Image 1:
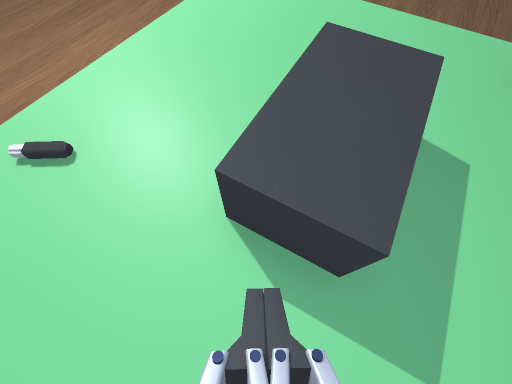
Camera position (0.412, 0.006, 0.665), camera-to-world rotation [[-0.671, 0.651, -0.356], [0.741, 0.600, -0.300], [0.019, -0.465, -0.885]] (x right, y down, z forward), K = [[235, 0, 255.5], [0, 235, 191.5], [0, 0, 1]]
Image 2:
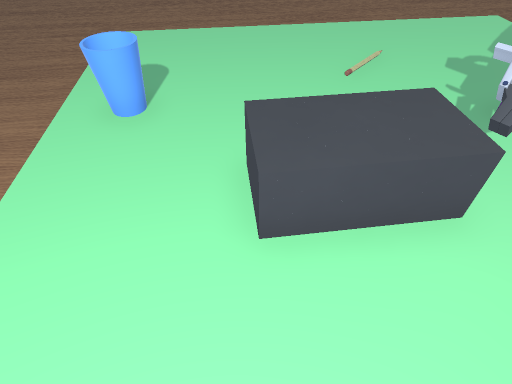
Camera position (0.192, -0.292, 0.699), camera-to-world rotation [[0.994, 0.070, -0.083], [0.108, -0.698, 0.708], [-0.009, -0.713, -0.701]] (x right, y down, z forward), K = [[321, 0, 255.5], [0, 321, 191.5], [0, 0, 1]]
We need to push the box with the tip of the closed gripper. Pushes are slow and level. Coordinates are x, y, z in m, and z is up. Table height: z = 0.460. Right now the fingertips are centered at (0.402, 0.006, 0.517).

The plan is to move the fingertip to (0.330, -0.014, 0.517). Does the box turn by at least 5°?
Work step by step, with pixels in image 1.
The push goes from (262, 302) to (308, 197).
In image 1, it goes mostly up.
The center of mass is at (332, 138). Projected to the push's height, it's at (338, 125).
The push's line passes through the center of mass.
Pushing up, through the center of mass, slides it with almost no turn.
Answer: No
